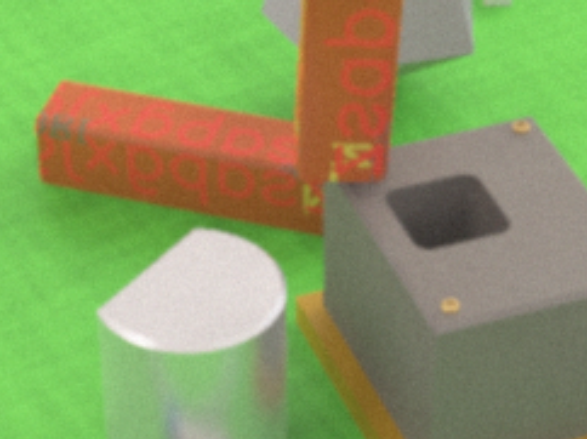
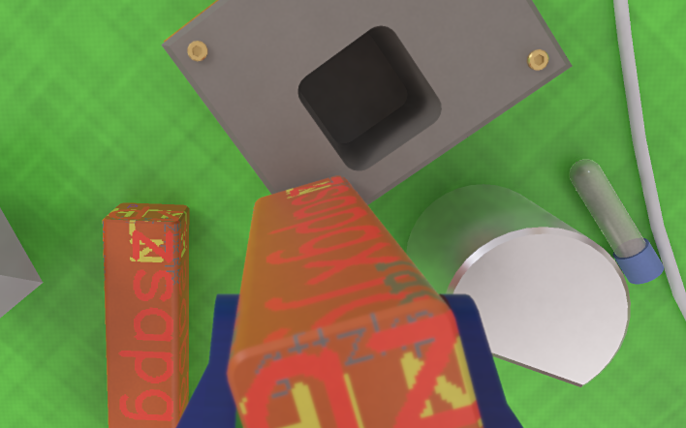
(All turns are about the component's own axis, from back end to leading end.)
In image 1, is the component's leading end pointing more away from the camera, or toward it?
away
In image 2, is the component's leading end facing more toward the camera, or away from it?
away
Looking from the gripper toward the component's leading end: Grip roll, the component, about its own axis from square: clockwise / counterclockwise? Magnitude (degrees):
counterclockwise, 16°
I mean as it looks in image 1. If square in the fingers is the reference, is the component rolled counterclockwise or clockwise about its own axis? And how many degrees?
counterclockwise, 16°
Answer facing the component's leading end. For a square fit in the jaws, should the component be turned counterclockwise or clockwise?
counterclockwise
